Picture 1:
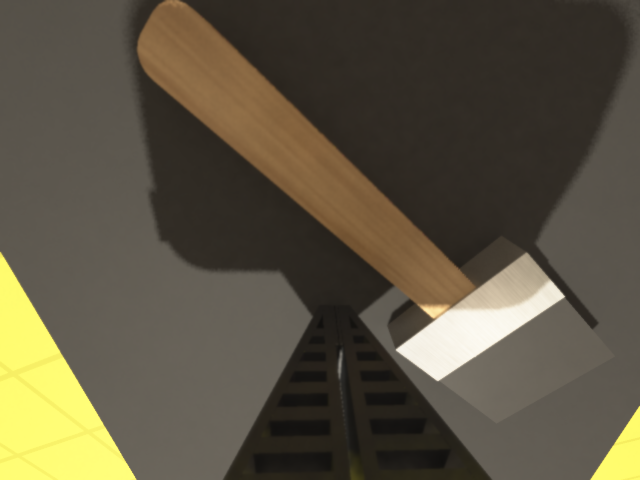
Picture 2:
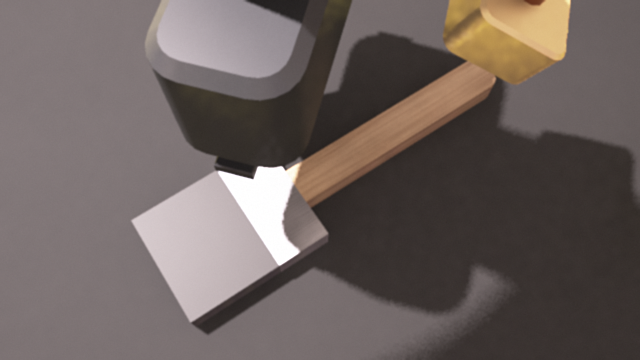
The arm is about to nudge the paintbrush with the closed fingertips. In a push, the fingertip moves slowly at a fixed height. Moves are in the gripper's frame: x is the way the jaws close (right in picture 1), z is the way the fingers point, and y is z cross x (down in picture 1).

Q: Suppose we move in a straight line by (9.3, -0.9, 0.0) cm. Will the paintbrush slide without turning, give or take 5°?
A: No.

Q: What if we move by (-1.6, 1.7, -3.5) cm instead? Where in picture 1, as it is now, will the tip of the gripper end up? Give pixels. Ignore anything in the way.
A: (285, 448)

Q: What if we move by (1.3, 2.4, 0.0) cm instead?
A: (361, 367)

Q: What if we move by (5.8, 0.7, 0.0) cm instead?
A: (473, 336)

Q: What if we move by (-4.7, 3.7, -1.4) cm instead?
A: (212, 421)
